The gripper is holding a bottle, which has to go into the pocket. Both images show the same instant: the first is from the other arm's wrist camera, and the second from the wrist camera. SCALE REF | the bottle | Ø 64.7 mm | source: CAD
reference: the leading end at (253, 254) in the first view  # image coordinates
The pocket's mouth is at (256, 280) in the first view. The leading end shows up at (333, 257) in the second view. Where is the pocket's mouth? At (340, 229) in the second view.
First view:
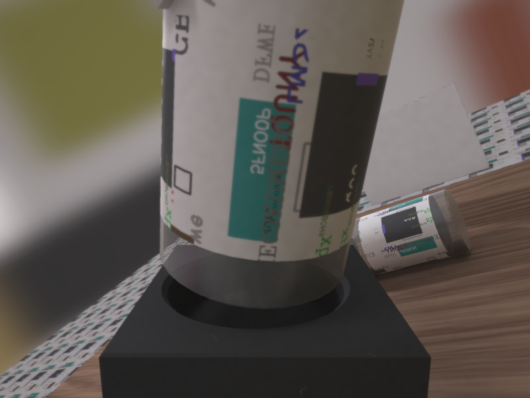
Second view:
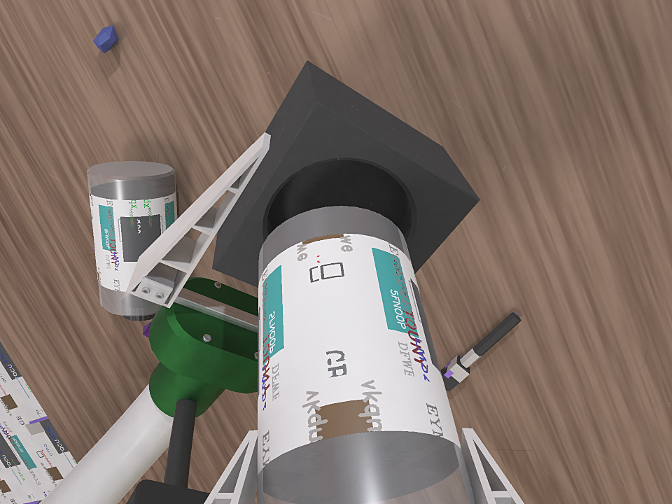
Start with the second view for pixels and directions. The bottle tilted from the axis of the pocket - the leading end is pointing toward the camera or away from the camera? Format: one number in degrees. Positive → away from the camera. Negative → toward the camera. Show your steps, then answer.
Leading end at (333, 257)
50 mm back along its center line: (346, 357)
If it were straight, that would be at (347, 339)
The difference has a component of 20.3 px away from the camera
At about 1.92 px/mm, that's 20.3 / 1.92 = 10.6 mm
Its back end leans asin(10.6 / 50) = 12° that way, so its leading end points toward the camera
Answer: -12
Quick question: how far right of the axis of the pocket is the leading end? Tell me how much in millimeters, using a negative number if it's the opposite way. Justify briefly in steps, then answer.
Leading end at (333, 257), pocket at (340, 229)
Gap along the axis ≈ 13.3 mm
Pushed straight in, it lands at (330, 240)
Its miss has a component of 12.5 px left
Scale that way ≈ 2.18 px/mm
Offset = 12.5 / 2.18 = 5.7 mm
Answer: -5.7
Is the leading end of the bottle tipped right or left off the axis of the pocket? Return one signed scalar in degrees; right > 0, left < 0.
2
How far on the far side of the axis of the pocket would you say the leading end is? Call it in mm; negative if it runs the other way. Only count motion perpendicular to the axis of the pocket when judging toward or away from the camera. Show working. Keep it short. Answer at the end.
The second view: leading end at (333, 257), pocket at (340, 229)
The first view: leading end at (253, 254), pocket at (256, 280)
Let g be the gap along the axis, d the offset away from the second view's camera, and s the offset to the right in the second view
s ≈ -5.7 mm
In the second view it looks 11.3 mm out along the axis: 0.55 g + 0.84 d + 0.02 s = 11.3
In the first view it looks 9.2 mm out along the axis: 0.92 g - 0.3 d + 0.26 s = 9.2
Solving: g = 13.2 mm, d = 4.9 mm
Answer: 4.9
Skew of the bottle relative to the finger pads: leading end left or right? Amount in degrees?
6° left
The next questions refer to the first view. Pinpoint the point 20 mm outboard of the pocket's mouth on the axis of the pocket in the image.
(255, 230)
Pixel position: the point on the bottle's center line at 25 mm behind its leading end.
(260, 189)
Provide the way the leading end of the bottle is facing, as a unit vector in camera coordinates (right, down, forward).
[-0.11, 0.92, 0.38]
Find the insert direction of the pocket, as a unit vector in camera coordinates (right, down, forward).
[0.00, 0.98, 0.20]
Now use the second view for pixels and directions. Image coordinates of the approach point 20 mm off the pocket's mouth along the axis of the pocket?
(346, 254)
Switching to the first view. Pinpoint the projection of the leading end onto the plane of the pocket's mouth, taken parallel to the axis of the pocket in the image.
(253, 289)
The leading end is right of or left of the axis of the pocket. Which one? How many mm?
1.1 mm left
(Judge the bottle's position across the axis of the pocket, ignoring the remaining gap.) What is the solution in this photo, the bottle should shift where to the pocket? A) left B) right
B
